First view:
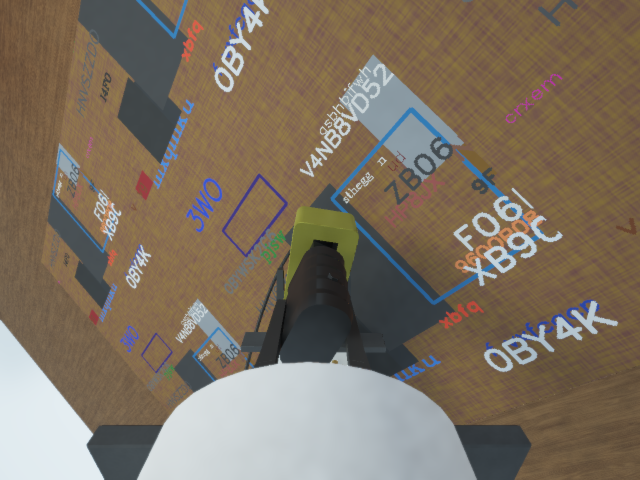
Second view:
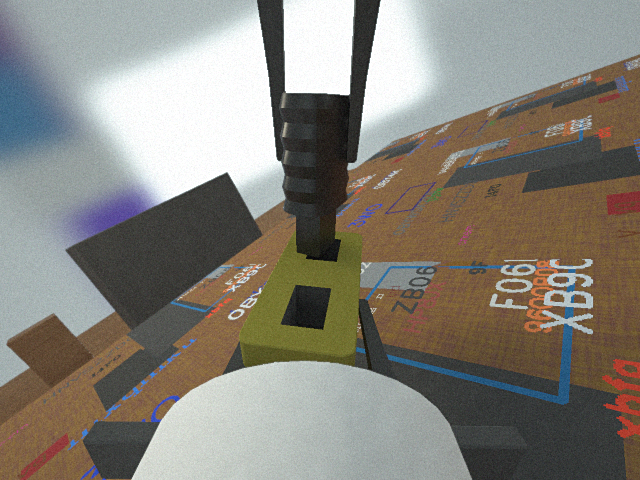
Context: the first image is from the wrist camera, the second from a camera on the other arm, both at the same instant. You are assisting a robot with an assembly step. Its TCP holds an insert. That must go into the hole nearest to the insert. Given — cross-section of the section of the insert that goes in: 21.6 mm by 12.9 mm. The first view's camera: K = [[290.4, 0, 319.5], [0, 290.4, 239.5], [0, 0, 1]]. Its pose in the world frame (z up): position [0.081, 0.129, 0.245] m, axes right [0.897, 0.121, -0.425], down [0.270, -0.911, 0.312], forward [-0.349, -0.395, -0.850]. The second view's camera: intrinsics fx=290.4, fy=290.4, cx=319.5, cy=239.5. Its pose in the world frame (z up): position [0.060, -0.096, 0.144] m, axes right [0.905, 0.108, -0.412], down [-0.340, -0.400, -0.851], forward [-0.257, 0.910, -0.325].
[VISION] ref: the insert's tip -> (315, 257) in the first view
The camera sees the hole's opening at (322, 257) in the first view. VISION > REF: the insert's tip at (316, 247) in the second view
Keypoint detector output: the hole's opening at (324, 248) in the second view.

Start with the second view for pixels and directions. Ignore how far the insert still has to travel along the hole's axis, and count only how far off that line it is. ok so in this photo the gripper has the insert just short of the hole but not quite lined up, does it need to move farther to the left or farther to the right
farther to the right
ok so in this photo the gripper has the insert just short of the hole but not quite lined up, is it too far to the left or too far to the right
too far to the left
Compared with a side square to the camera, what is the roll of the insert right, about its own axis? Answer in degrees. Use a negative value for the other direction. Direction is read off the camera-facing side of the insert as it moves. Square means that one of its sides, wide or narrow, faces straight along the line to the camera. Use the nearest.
-24
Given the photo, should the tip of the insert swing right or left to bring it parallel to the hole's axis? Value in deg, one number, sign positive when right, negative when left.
0
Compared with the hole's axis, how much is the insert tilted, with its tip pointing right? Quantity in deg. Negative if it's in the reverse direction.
0
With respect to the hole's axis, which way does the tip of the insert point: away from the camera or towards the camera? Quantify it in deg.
Towards, 3 degrees
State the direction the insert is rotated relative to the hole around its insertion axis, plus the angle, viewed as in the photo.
clockwise, 15°
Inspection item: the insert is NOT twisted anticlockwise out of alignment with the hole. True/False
True
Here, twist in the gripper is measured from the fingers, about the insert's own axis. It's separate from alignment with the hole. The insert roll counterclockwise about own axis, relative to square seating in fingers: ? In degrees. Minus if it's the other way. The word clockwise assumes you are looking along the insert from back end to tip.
-24
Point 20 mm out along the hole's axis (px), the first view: (322, 275)
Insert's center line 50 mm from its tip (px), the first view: (315, 306)
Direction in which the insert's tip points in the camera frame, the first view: [0.00, -0.42, 0.91]
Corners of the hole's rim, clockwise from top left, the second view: (313, 237), (341, 239), (336, 261), (305, 259)
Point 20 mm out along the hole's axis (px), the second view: (325, 214)
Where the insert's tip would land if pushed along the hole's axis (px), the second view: (316, 248)
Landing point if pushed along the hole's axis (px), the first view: (315, 257)
